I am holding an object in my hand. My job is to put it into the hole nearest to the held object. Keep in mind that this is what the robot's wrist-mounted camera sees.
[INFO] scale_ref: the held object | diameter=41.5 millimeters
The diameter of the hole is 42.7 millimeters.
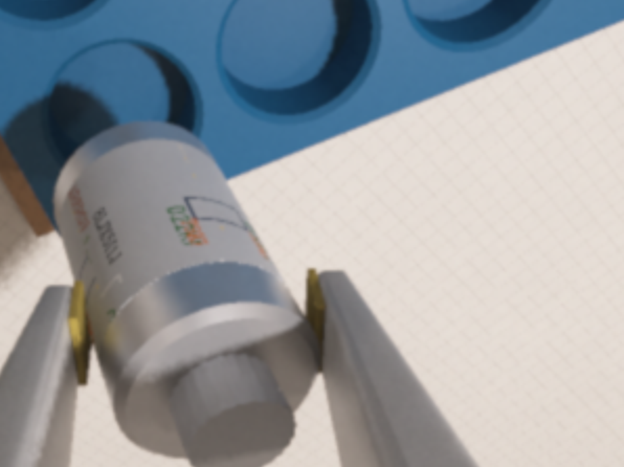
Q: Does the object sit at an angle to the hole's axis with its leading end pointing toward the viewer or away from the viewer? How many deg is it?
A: 5° toward

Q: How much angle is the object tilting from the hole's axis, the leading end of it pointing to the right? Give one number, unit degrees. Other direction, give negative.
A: -8

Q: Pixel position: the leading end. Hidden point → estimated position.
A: [135, 193]

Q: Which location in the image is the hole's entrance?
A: [123, 120]

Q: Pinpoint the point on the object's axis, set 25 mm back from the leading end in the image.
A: [161, 253]

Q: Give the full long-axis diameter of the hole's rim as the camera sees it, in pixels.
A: 149

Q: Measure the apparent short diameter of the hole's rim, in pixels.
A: 139

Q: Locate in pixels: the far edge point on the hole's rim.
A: [134, 185]

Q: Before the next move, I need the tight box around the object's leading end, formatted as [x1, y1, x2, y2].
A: [60, 125, 207, 255]

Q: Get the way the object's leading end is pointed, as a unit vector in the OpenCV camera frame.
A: [-0.26, -0.67, 0.69]

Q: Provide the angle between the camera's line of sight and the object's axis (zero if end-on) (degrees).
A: 35

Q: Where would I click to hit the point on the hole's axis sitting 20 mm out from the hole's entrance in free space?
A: [128, 152]

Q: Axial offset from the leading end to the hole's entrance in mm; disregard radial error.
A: 42 mm

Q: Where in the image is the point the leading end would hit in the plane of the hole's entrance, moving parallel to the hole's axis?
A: [122, 119]

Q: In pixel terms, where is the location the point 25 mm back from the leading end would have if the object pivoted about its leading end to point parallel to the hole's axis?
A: [145, 249]

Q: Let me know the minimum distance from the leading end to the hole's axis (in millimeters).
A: 0
